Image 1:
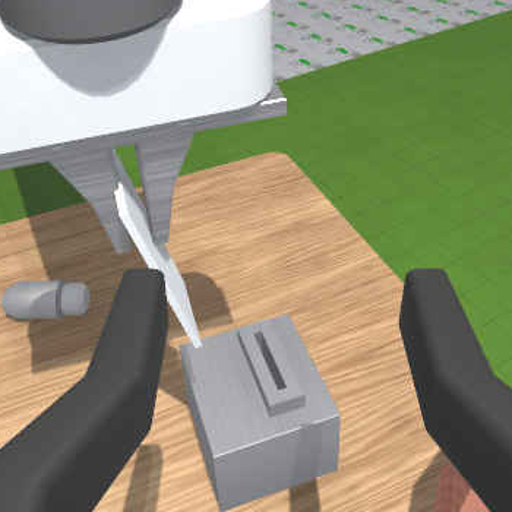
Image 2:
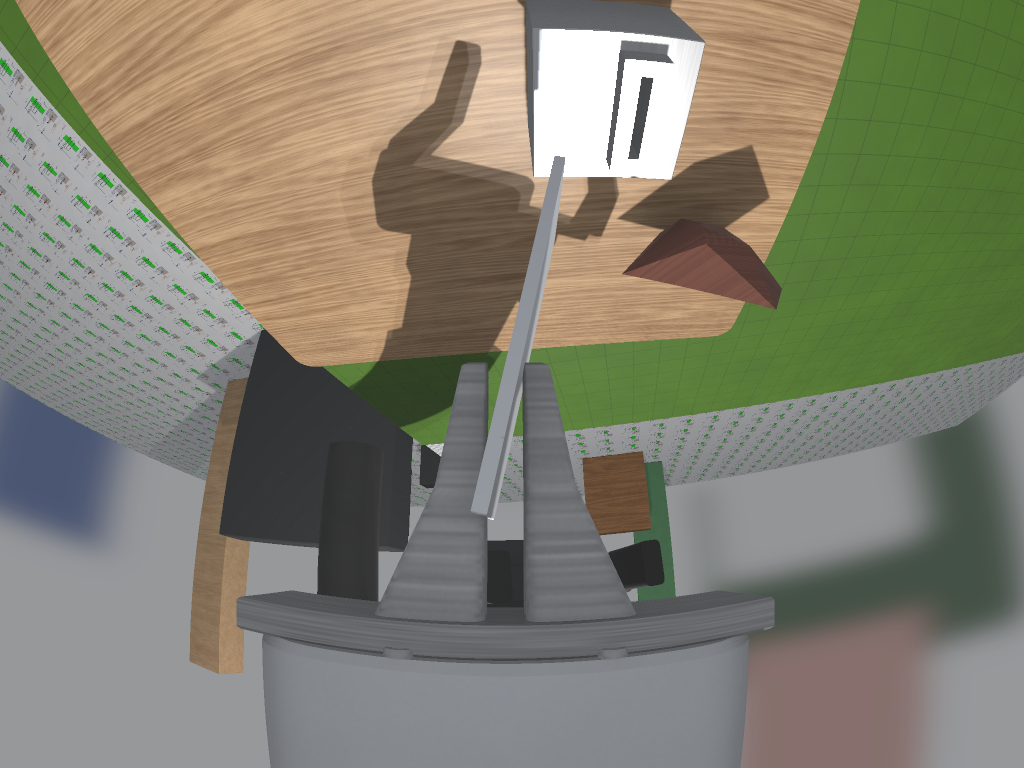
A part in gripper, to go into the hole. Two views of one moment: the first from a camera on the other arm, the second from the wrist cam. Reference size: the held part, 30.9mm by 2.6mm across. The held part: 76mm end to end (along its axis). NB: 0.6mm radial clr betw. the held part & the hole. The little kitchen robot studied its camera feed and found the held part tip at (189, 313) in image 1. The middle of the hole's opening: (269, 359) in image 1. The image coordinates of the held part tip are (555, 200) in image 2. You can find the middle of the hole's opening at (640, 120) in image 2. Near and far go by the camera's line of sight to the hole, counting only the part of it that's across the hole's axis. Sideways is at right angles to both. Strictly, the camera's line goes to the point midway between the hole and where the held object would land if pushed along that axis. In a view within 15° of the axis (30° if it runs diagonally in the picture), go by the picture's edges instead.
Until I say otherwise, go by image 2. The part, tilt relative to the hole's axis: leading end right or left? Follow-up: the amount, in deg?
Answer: Right, 15°
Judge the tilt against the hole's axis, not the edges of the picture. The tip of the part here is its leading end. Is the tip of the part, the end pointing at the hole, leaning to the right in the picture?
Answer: Yes
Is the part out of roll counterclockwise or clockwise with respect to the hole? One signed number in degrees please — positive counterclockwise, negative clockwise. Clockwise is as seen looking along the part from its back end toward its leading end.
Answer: -3
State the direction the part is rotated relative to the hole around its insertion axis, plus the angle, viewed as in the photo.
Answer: clockwise, 3°
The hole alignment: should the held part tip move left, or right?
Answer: Right
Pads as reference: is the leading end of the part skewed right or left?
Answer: Right
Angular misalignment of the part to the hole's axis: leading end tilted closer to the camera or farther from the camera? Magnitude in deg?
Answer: Closer, 2°
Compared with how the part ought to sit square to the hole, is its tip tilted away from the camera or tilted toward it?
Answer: Toward it
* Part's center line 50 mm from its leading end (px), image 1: (145, 233)
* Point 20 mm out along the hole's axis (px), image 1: (267, 327)
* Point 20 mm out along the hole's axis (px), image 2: (656, 153)
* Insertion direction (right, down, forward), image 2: [-0.02, -0.88, 0.47]
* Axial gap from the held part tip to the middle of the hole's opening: 41 mm
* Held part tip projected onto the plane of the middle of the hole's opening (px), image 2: (542, 121)
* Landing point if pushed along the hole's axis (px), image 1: (199, 383)
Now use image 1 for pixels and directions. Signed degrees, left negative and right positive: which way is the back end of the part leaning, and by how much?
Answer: -12°
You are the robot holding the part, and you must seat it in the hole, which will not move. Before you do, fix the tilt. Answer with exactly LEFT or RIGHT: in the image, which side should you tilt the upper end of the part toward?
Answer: RIGHT
